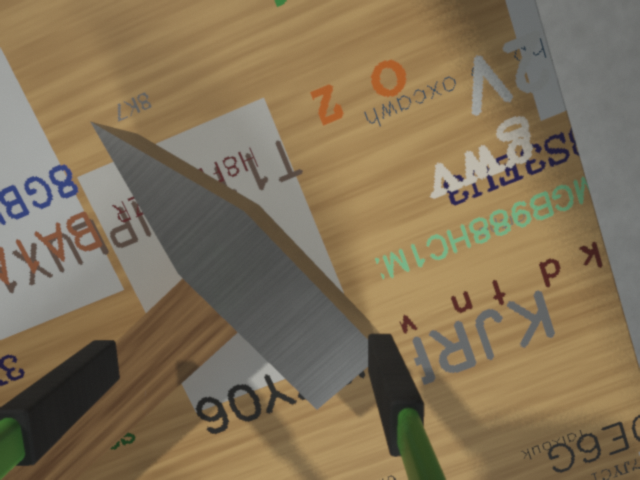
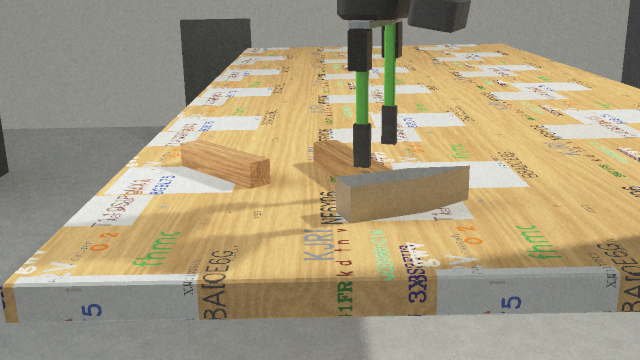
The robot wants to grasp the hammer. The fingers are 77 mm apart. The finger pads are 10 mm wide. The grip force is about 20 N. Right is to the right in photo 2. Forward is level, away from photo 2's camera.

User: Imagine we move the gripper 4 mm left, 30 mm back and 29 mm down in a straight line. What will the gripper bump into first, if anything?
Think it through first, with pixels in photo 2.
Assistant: Path of the gripper's tip: [376, 154] to [373, 197]
Height above the table: 49 mm to 20 mm
After 35 mm, a finger hits the hammer at [392, 170].
Answer: The hammer
